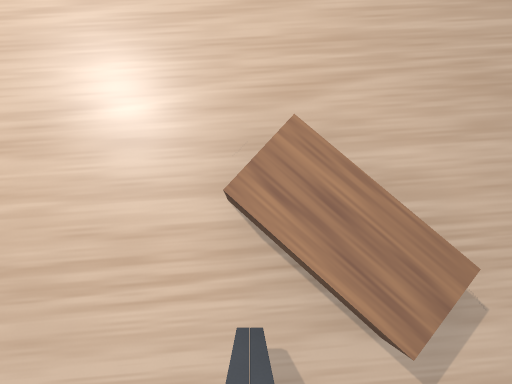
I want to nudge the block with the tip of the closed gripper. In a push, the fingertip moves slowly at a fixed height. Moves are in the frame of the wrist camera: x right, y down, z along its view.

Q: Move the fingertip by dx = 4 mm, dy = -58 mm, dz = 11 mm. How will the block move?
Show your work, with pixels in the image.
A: The push goes from (249, 340) to (259, 194).
In the image, it goes mostly up.
The center of mass is at (339, 230).
The push's line passes left of the center of mass.
Pushing up, left of the center of mass, turns it clockwise.
Answer: It slides, and turns clockwise by about 20° (seen from above).
